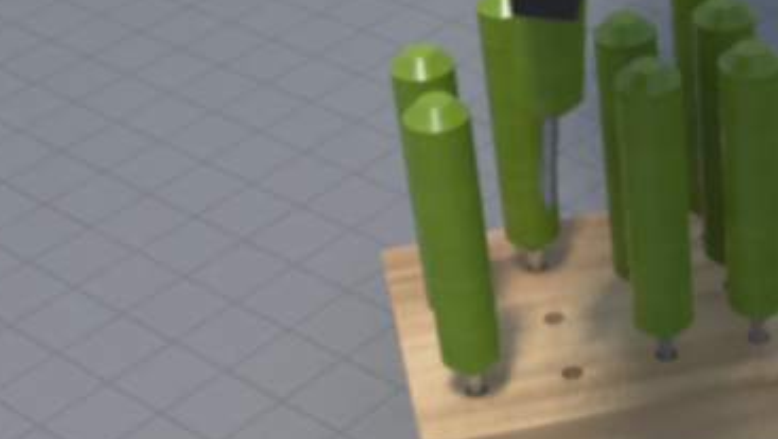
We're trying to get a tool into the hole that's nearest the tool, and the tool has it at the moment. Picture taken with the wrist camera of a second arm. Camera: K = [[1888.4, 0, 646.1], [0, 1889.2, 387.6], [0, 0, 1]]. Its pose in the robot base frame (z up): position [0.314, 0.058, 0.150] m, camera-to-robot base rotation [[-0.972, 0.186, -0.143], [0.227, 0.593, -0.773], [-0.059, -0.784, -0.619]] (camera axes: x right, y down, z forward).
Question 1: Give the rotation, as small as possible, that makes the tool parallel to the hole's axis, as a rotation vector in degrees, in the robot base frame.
[1, 6, 0]
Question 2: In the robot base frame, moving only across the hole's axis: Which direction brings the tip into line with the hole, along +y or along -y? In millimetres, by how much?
-y, 3.1 mm
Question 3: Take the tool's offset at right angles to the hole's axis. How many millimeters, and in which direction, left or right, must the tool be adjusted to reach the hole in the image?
0.8 mm, right
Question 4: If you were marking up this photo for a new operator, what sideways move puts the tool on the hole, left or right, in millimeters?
Right, 0.8 mm
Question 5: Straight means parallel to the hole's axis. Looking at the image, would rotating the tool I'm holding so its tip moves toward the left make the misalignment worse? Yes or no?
Yes
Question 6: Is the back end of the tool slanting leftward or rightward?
It slants rightward.
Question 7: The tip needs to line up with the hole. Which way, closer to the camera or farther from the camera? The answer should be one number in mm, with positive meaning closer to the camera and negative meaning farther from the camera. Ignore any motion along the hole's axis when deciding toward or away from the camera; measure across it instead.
-3.2
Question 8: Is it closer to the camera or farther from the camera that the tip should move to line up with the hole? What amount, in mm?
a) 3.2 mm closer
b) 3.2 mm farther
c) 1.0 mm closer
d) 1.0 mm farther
b
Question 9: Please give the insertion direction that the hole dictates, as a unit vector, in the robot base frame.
[0.00, 0.00, -1.00]
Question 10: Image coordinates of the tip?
(548, 210)
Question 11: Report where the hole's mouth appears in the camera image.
(572, 372)
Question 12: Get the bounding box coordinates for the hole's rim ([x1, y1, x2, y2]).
[561, 366, 583, 379]
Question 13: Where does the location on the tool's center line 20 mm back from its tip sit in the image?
(550, 58)
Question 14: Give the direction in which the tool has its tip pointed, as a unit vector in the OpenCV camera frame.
[-0.05, 0.79, 0.61]
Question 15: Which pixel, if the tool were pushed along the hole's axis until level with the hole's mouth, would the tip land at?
(567, 388)
